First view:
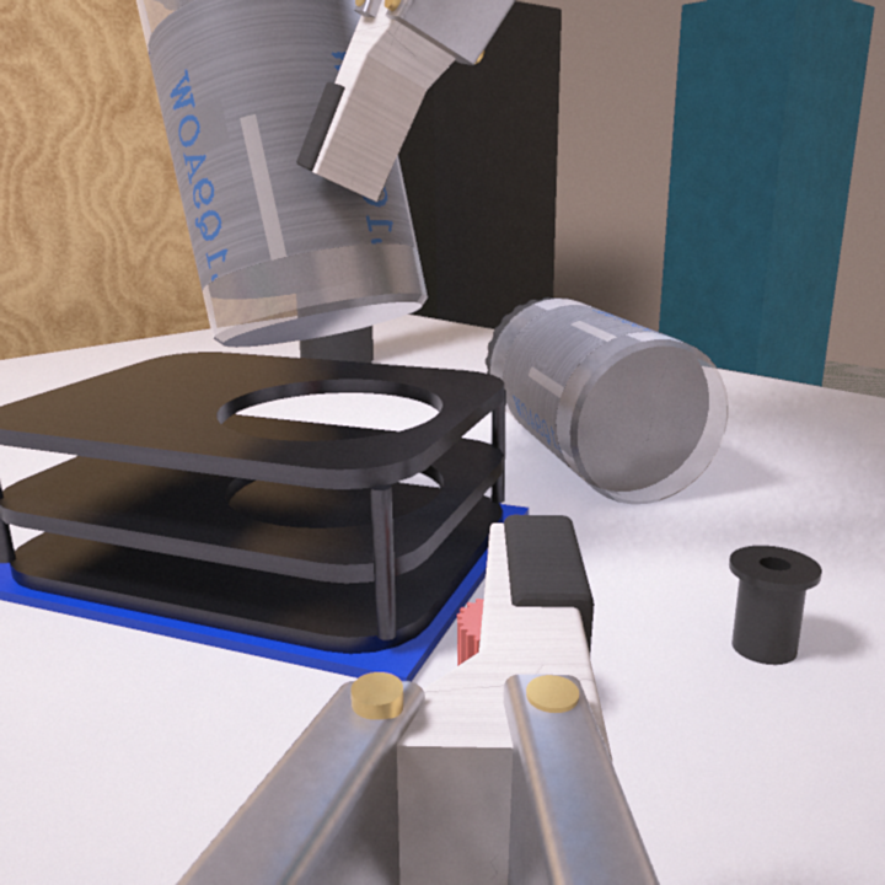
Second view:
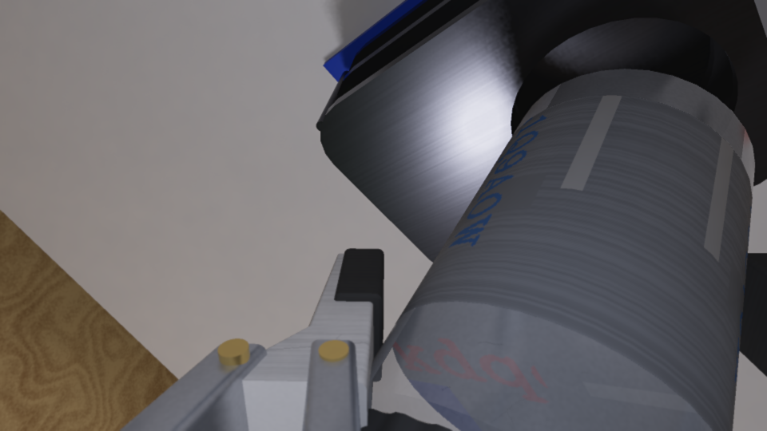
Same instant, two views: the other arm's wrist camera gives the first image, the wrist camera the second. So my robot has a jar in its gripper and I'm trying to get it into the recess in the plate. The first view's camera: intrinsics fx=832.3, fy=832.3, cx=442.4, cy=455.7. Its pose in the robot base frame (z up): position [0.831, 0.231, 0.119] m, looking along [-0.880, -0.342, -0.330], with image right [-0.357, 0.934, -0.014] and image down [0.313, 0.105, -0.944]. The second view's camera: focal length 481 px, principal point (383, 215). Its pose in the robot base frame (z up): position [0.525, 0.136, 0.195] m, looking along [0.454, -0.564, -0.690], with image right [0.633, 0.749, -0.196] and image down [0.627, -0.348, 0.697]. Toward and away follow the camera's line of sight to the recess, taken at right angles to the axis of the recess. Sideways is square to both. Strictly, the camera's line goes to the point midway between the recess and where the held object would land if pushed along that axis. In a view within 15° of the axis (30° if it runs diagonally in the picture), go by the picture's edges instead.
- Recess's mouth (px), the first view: (331, 406)
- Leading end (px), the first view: (323, 325)
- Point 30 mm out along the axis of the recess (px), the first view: (325, 303)
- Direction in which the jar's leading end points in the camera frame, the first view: [0.21, 0.98, 0.07]
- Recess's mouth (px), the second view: (615, 119)
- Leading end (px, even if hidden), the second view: (620, 164)
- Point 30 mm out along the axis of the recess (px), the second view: (630, 179)
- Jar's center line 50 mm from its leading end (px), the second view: (574, 293)
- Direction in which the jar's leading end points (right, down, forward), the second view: [0.50, -0.65, 0.58]
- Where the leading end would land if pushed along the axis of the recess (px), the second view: (610, 119)
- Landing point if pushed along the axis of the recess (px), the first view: (328, 405)

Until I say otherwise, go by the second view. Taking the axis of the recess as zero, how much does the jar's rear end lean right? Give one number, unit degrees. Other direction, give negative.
-17.5
